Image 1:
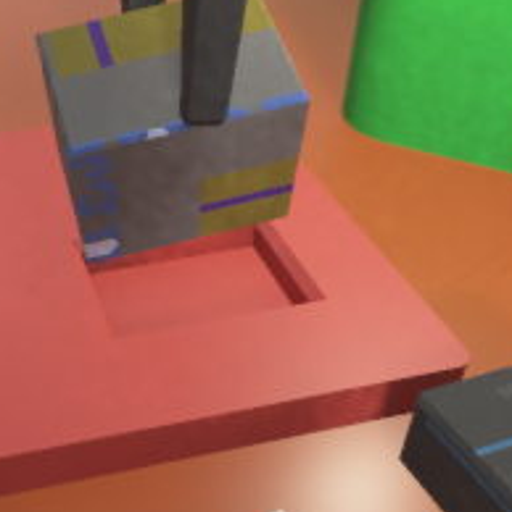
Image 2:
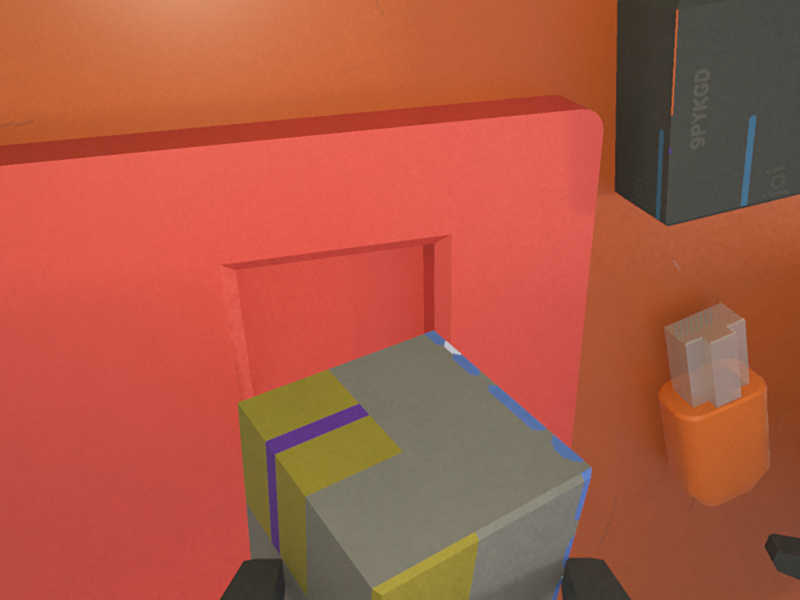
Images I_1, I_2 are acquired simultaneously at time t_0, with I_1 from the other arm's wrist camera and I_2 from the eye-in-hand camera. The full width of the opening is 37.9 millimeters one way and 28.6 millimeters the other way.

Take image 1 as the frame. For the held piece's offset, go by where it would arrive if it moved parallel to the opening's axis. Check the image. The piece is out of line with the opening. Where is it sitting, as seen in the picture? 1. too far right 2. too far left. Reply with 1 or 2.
2
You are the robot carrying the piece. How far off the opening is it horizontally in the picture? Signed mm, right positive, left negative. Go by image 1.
-4.6 mm
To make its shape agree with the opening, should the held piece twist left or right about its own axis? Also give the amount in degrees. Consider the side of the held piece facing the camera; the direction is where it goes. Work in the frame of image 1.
right, 2°
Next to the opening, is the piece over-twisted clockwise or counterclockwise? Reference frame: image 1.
clockwise
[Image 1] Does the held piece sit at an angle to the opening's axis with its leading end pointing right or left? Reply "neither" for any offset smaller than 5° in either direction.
neither
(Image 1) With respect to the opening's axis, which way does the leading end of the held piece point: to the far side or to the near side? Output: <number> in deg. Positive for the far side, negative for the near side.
21
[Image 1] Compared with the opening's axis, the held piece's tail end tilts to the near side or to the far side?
near side
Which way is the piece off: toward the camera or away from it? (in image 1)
Away from the camera, 3.6 mm.
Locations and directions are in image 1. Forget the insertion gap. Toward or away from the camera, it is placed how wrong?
Too far away from the camera
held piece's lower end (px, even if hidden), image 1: [168, 185]
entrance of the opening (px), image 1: [190, 268]
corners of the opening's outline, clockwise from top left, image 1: [79, 244], [255, 215], [312, 294], [113, 331]
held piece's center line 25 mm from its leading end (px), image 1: [166, 82]
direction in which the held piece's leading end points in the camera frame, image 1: [0.11, 0.45, 0.88]
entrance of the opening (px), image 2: [348, 375]
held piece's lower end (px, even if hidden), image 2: [338, 467]
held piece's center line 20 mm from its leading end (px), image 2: [426, 577]
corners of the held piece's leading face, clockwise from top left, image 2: [240, 401], [426, 333], [409, 515], [256, 593]
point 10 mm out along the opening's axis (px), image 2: [362, 413]
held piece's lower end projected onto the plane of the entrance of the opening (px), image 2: [318, 398]
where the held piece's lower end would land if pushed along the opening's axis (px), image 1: [166, 257]
